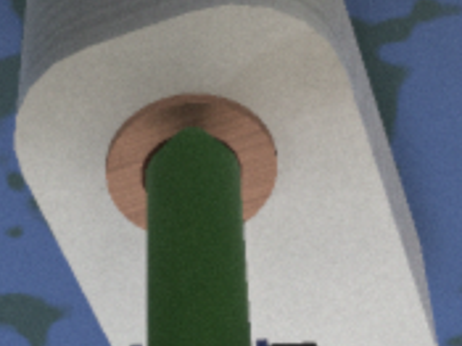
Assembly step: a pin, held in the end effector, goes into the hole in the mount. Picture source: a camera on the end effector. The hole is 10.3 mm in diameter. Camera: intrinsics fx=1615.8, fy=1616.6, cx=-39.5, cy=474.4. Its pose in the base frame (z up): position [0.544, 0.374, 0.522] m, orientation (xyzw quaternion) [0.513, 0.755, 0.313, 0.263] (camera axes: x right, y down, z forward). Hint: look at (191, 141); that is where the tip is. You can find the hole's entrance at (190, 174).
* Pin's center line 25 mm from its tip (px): (197, 310)
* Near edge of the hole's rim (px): (189, 132)
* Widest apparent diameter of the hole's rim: 101 px
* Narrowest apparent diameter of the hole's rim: 80 px
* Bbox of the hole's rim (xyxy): [140, 132, 241, 213]
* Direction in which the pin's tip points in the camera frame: [0.08, -0.74, 0.67]
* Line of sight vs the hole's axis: 38 degrees
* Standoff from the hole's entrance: 1.6 mm
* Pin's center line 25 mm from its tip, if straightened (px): (197, 310)
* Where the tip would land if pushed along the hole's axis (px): (191, 132)
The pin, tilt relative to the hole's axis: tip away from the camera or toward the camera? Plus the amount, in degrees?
0 degrees
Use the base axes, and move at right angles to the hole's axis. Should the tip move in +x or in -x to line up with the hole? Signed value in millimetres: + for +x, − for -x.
4.7
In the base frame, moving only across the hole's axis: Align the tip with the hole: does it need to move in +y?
Yes
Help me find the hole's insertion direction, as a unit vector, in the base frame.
[0.00, 0.00, -1.00]
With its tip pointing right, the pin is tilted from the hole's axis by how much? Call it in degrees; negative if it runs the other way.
0
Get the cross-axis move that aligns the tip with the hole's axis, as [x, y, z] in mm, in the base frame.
[4.7, 2.2, 0.0]
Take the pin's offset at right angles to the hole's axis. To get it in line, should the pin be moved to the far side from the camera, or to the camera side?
To the far side from the camera, 5.2 mm.
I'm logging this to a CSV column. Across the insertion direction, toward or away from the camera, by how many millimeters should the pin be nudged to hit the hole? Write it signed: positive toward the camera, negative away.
-5.2
